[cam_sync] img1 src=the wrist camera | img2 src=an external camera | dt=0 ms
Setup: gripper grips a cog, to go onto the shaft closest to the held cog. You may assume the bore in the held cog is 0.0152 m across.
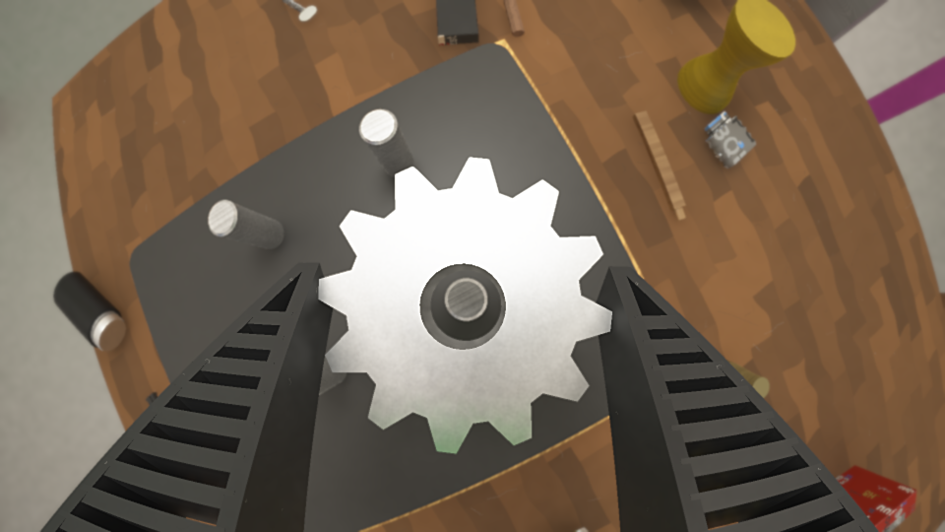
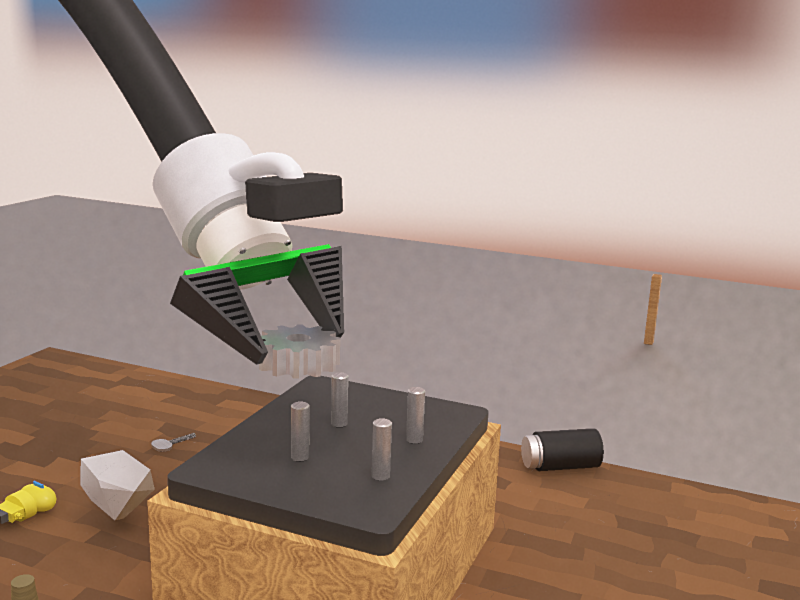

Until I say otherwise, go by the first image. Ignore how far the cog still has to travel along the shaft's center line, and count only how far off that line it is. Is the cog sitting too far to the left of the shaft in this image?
No
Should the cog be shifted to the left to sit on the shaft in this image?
Yes
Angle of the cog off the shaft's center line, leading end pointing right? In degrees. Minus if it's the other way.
0
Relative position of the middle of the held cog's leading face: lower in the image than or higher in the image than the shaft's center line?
lower
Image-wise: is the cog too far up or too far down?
Too far down
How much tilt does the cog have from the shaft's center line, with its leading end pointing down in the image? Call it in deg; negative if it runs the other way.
0
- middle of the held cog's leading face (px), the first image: (465, 305)
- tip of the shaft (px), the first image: (466, 299)
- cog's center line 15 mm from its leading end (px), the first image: (463, 306)
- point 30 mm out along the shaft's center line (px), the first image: (462, 299)
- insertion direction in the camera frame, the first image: [0.01, 0.08, 1.00]
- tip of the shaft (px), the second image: (300, 404)
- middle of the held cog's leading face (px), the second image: (298, 363)
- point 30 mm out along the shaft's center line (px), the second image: (300, 361)
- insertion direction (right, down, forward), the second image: [-0.03, 0.96, 0.29]
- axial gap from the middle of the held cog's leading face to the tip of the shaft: 28.9 mm
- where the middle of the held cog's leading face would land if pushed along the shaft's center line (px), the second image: (298, 404)
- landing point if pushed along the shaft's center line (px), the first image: (468, 304)
